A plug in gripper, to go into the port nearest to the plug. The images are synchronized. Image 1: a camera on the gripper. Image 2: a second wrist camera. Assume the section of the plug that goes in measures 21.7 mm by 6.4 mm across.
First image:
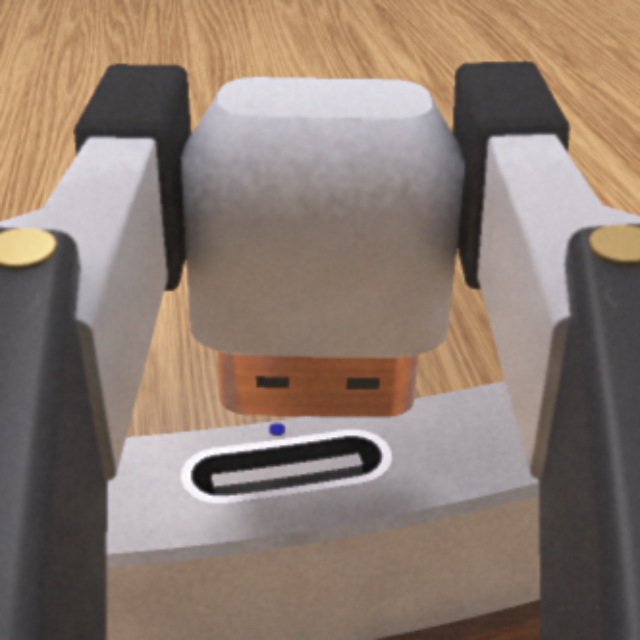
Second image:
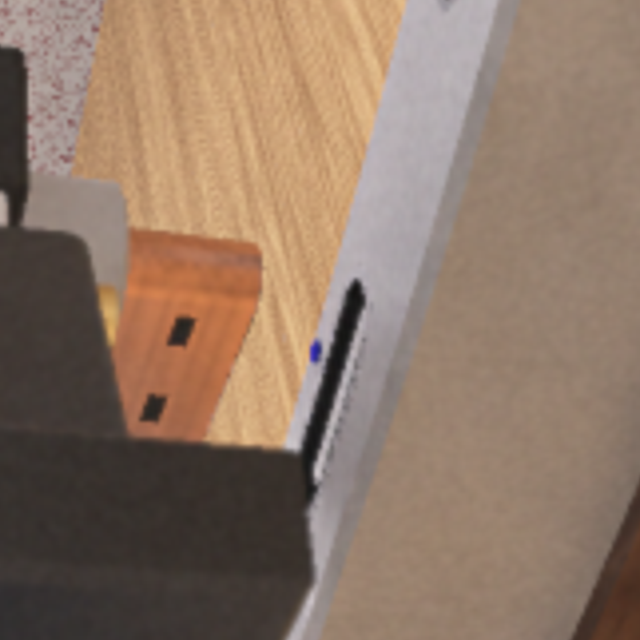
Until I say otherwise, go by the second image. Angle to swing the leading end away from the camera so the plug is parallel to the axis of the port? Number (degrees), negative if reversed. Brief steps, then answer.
If it were straight, the plug would be seen about 77° from end-on
It's seen about 76° from end-on
Its rear end leans 77 - 76 = 1° closer to the camera, so its leading end points farther from the camera
Answer: -1
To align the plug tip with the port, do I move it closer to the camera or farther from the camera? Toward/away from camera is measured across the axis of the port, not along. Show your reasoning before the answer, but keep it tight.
The second image: leading end at (227, 347), port at (330, 398)
The first image: leading end at (316, 399), port at (287, 466)
Let g be the gap along the axis, d the offset away from the second image's camera, and s the offset downward in the second image
s ≈ -3.4 mm
In the second image it looks 8.6 mm out along the axis: 0.96 g + 0.28 d = 8.6
In the first image it looks 3.5 mm across the axis (right is positive): -0.72 d - 0.69 s = 3.5
Solving: g = 9.4 mm, d = -1.6 mm
Answer: Farther
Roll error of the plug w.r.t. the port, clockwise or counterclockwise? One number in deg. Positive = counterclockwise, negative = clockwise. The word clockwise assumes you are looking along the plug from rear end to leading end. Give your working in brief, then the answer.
Across its leading end, its midline runs from (224, 317) to (231, 377)
Matched to the port, that would run from (222, 323) to (233, 371)
So it's rolled about 13° clockwise
Answer: -13
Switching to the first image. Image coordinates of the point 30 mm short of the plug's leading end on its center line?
(323, 166)
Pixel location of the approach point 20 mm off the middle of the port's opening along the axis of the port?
(283, 335)
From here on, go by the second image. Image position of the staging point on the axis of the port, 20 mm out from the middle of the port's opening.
(91, 378)
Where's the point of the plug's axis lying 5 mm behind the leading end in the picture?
(167, 340)
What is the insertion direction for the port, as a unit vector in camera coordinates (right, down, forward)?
[0.99, 0.10, 0.10]
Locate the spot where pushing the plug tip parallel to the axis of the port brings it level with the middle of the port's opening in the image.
(339, 356)
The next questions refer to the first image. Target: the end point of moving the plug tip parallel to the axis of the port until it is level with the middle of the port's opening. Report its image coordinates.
(317, 457)
